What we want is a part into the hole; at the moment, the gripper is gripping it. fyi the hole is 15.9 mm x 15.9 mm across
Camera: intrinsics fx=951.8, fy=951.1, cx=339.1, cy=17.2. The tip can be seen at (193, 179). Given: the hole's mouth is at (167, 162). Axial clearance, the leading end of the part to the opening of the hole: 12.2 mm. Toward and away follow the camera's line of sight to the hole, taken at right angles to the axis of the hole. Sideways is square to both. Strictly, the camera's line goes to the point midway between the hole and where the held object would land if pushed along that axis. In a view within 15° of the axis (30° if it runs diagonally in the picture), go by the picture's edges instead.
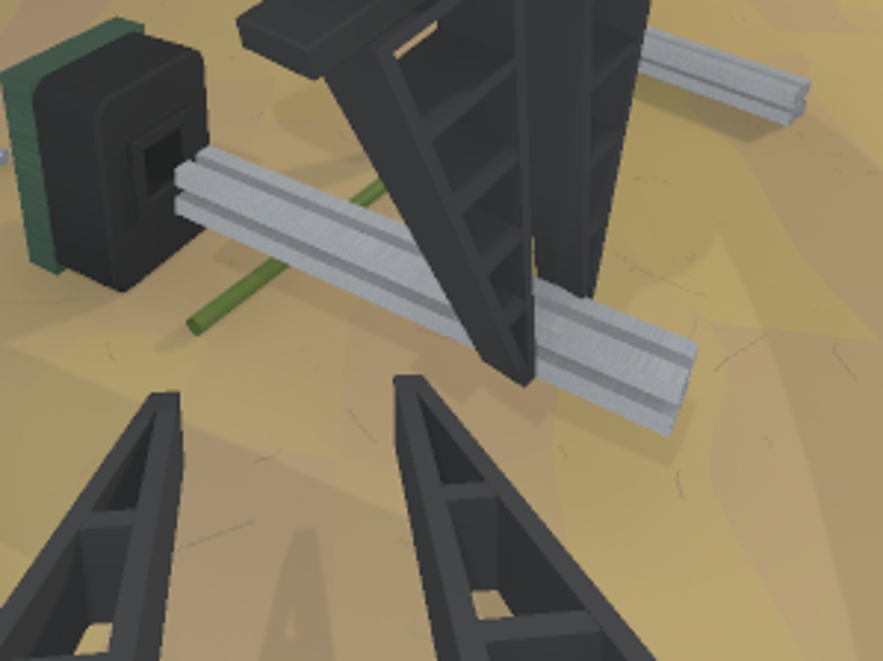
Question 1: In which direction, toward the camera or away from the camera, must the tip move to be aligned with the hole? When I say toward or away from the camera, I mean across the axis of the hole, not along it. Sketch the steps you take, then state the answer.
Tip at (193, 179), hole at (167, 162)
Gap along the axis ≈ 12.2 mm
Pushed straight in, it lands at (160, 166)
Its miss has a component of 4.6 px toward the camera
Scale that way ≈ 2.02 px/mm
Offset = 4.6 / 2.02 = 2.3 mm
Answer: away

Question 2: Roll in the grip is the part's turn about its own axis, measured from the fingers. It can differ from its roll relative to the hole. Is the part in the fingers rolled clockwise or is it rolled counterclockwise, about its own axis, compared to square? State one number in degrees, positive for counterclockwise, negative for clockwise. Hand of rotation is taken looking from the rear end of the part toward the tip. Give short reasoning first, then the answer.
Across its tip, its midline runs from (192, 156) to (193, 200)
Square in the fingers, that would run from (188, 160) to (197, 196)
So it's rolled about 14° clockwise
Answer: -14

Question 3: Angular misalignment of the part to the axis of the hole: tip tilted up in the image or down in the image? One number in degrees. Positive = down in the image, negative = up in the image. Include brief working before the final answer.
Tip at (193, 179)
50 mm back along its center line: (340, 242)
If it were straight, that would be at (341, 234)
The difference has a component of 7.4 px down in the image
At about 3.9 px/mm, that's 7.4 / 3.9 = 1.9 mm
Its rear end leans asin(1.9 / 50) = 2° that way, so its tip points up in the image
Answer: -2

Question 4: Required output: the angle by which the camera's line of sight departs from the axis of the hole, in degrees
54°

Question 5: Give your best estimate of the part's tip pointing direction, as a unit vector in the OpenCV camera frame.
[-0.85, -0.25, 0.47]

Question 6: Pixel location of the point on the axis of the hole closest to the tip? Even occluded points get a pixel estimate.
(199, 174)
